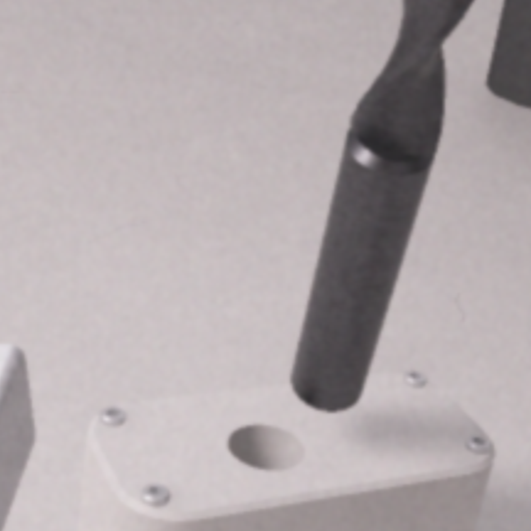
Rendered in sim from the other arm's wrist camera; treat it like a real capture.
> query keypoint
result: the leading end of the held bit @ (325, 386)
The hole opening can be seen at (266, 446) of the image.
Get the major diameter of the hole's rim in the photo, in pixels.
79
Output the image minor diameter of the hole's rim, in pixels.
45
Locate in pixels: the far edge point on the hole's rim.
(270, 425)
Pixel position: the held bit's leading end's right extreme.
(354, 392)
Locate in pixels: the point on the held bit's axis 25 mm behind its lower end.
(351, 290)
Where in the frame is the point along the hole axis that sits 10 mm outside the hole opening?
(274, 398)
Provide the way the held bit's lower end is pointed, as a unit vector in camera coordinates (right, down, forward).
[-0.13, 0.71, 0.69]
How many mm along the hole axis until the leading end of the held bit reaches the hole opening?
11.2 mm
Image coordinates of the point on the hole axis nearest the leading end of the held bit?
(275, 392)
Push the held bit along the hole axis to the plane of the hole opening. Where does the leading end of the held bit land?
(315, 440)
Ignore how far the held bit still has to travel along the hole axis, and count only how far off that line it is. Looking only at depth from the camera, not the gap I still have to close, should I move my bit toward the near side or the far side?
Toward the near side.
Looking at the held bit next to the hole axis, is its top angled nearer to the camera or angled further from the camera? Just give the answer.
Nearer
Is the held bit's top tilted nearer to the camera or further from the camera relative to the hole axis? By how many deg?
21 degrees nearer
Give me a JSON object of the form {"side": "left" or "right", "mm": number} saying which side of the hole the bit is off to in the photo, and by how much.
{"side": "right", "mm": 8.3}
